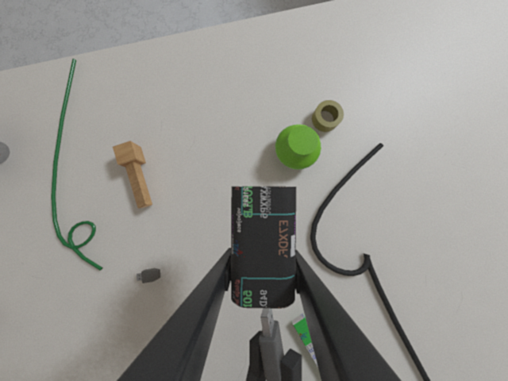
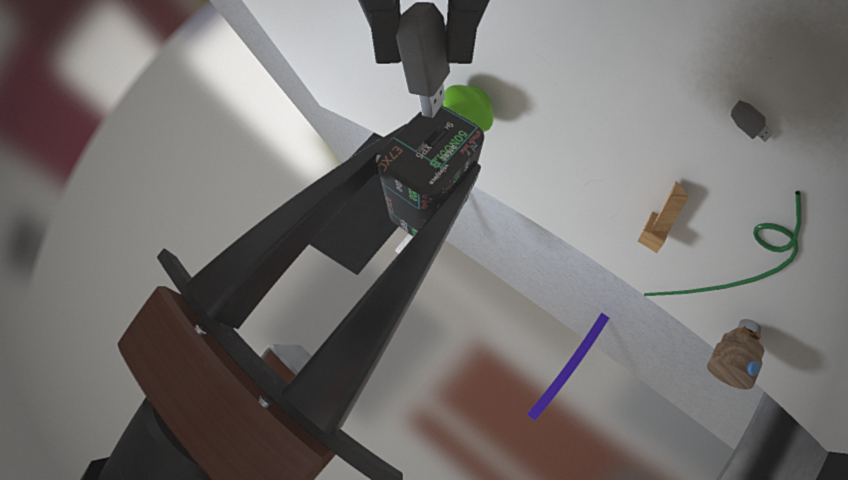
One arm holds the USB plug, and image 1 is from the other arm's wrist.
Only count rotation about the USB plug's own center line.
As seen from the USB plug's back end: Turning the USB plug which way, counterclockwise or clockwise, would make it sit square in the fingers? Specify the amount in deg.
25° counterclockwise
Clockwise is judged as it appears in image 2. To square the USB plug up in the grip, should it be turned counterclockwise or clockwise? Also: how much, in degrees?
25° counterclockwise
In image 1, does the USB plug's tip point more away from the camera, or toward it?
toward
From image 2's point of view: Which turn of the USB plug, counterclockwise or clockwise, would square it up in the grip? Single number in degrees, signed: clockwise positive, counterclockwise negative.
-25
